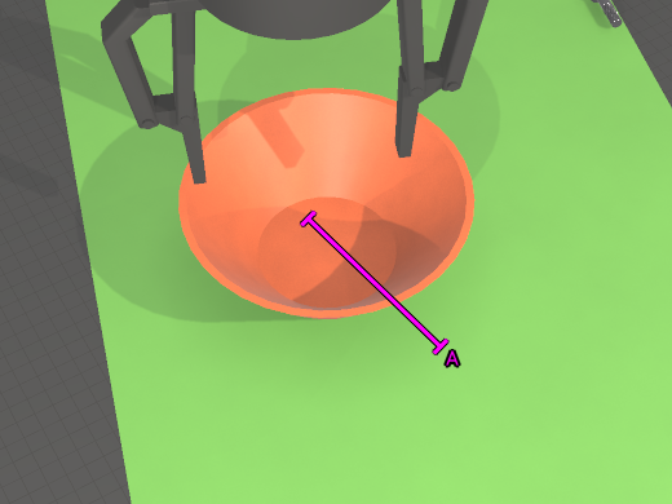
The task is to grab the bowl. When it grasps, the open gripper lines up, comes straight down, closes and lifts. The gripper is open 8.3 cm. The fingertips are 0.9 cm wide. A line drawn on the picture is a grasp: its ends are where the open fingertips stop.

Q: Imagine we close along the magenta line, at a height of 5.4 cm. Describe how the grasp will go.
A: The fingers miss it, and close on air.
